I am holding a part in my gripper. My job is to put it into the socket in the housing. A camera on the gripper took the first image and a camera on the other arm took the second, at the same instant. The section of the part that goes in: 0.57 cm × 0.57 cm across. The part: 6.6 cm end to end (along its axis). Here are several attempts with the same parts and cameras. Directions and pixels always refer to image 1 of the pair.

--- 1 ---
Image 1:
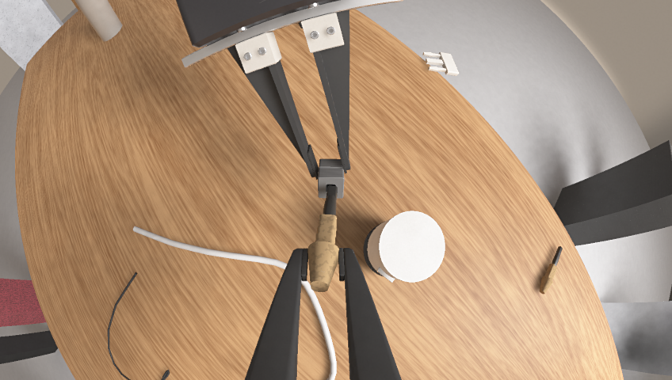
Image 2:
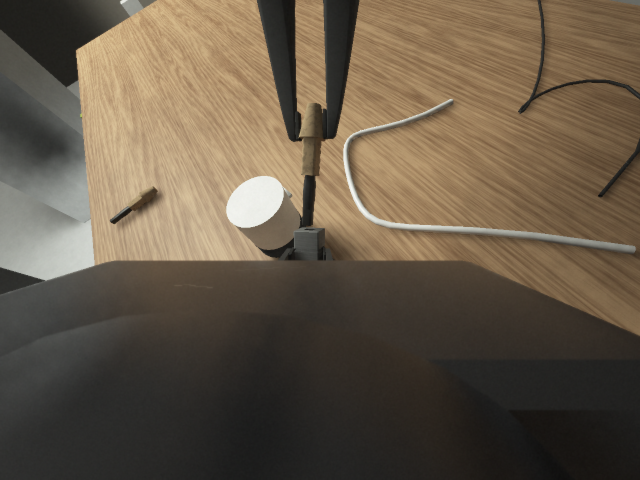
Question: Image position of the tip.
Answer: x=332, y=189
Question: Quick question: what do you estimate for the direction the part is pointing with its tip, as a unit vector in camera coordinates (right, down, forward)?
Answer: [0.07, -0.59, 0.81]

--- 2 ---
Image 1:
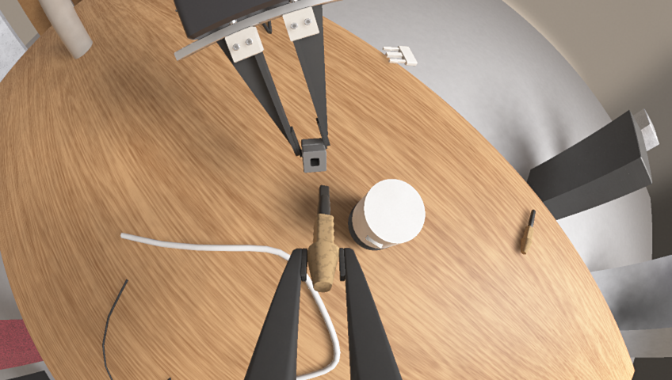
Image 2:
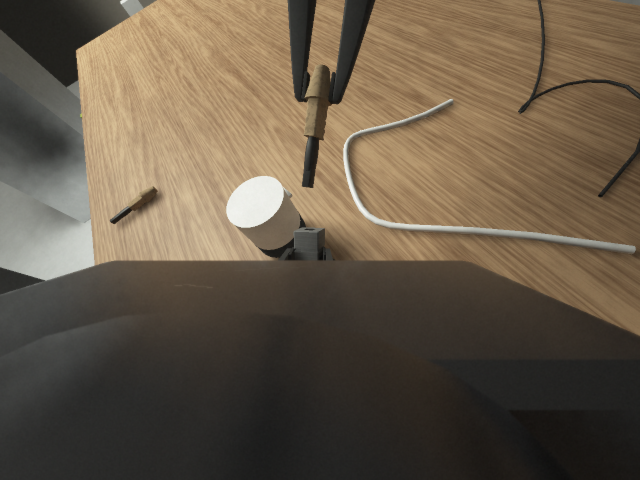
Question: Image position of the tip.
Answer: x=323, y=189
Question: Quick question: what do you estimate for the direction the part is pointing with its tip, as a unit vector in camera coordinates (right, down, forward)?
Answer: [-0.03, -0.60, 0.80]

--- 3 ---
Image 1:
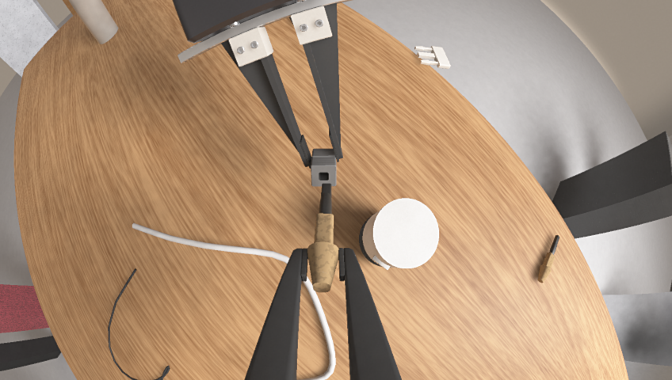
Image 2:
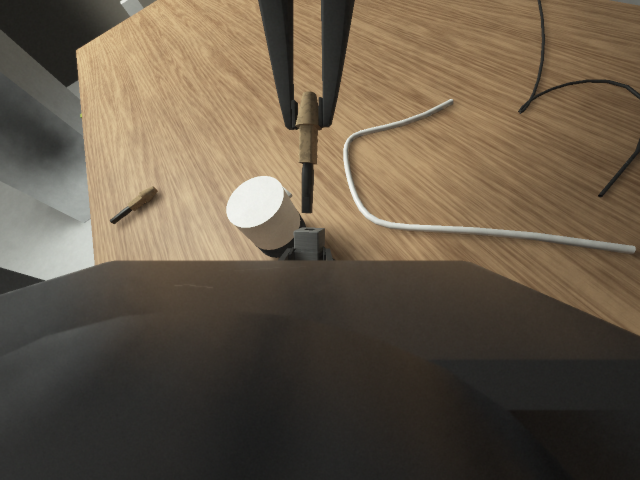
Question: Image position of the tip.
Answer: x=326, y=186
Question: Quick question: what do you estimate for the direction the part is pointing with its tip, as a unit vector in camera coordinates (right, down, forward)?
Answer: [0.01, -0.62, 0.78]

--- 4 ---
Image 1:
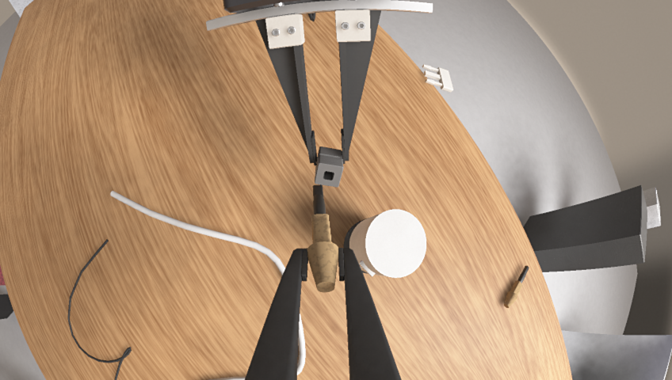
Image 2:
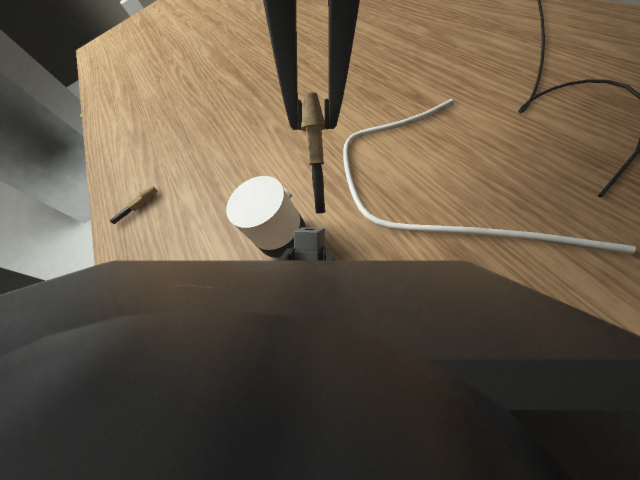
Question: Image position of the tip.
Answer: x=317, y=188
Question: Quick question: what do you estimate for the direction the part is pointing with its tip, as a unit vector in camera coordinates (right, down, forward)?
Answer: [-0.10, -0.60, 0.79]

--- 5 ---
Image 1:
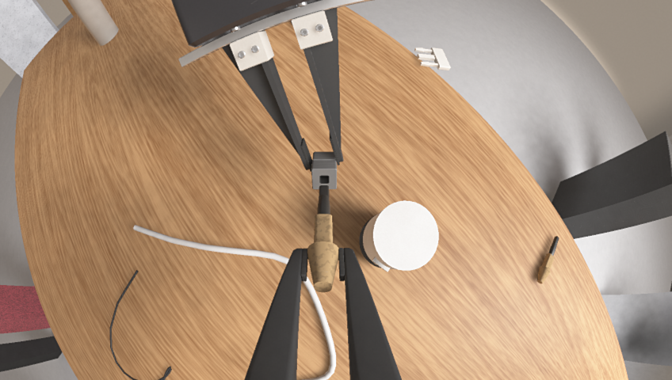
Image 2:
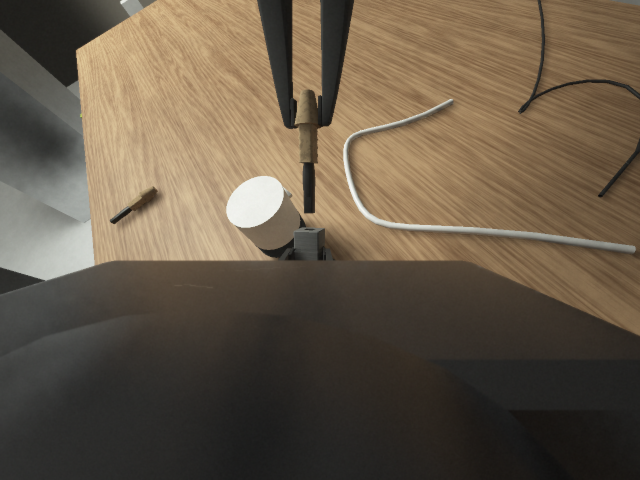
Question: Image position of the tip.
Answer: x=324, y=189
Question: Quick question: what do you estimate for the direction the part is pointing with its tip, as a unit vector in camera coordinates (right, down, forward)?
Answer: [-0.03, -0.60, 0.80]

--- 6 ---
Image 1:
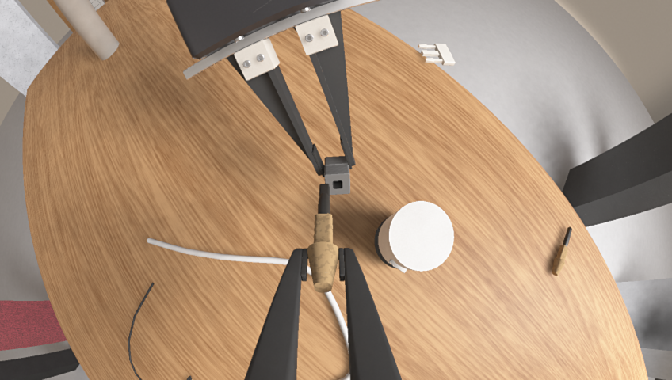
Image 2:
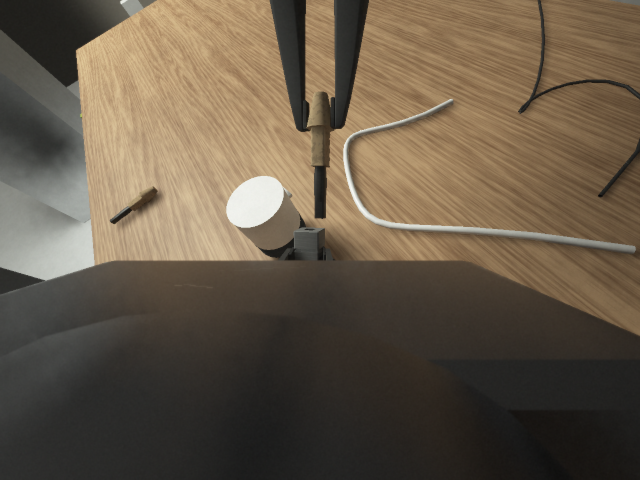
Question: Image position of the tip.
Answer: x=324, y=187
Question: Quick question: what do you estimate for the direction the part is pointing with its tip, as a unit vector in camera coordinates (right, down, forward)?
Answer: [-0.02, -0.62, 0.79]
